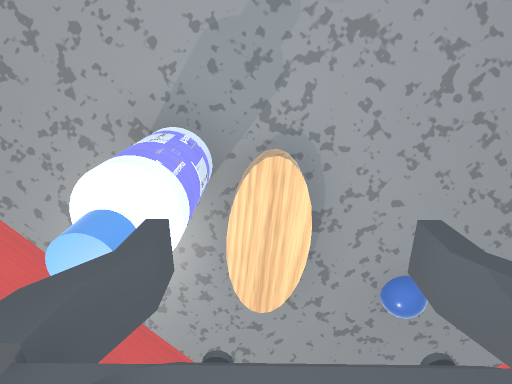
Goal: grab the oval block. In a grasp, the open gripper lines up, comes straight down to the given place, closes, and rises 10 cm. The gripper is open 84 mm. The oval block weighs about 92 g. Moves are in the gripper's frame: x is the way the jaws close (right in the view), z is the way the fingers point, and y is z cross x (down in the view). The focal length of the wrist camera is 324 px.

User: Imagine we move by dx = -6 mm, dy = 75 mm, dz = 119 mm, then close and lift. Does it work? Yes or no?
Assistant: No

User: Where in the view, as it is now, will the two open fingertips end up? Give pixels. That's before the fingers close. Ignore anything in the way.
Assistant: (213, 252) and (322, 252)
